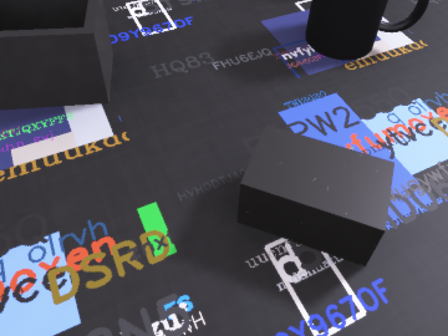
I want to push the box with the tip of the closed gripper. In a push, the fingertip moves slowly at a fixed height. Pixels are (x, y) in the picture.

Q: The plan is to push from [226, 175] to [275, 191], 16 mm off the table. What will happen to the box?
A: It slides along with almost no turn.
